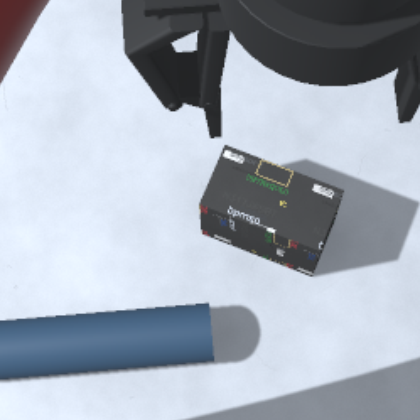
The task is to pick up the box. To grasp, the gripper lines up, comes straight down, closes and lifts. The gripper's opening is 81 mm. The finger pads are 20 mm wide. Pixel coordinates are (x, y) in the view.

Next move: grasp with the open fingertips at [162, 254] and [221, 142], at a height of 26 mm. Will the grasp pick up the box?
No.
